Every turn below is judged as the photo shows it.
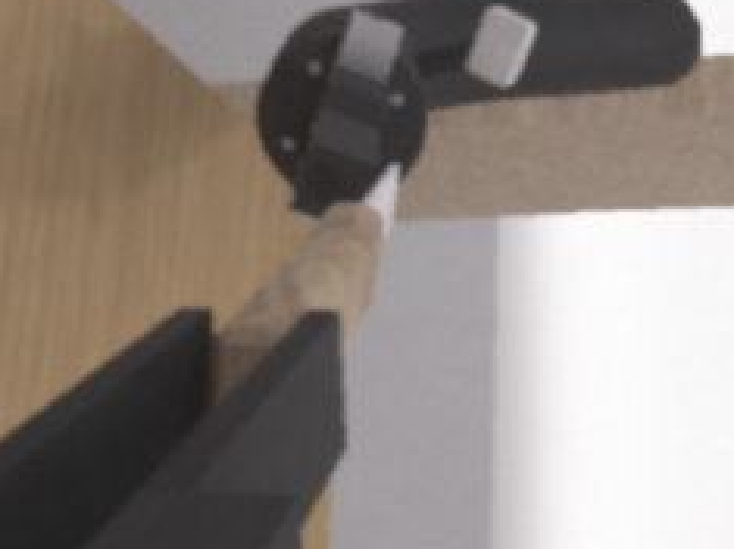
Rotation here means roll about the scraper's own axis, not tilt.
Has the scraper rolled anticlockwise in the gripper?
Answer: No
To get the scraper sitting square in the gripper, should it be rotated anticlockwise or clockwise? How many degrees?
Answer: 9.8° anticlockwise
